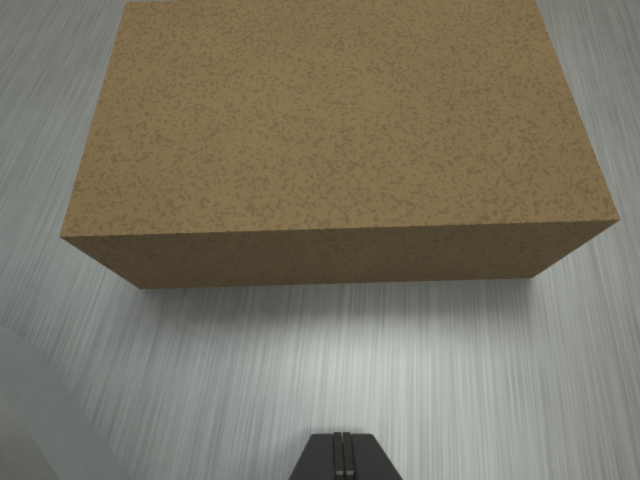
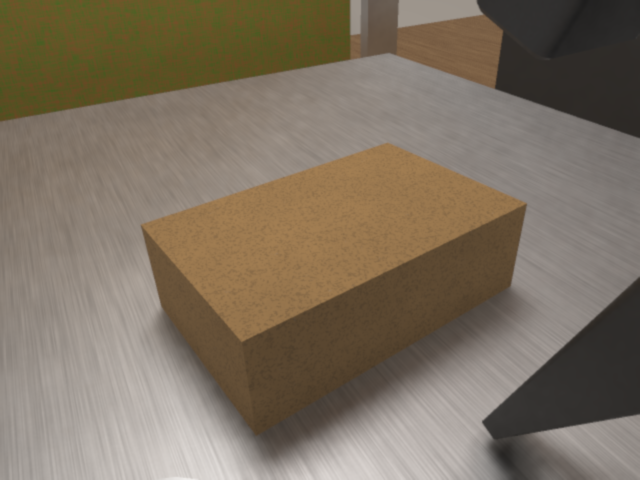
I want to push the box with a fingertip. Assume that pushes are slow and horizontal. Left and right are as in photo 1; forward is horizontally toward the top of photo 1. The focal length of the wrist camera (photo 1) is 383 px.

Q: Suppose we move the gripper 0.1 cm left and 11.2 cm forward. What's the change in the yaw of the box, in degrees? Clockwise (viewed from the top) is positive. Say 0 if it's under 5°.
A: 0
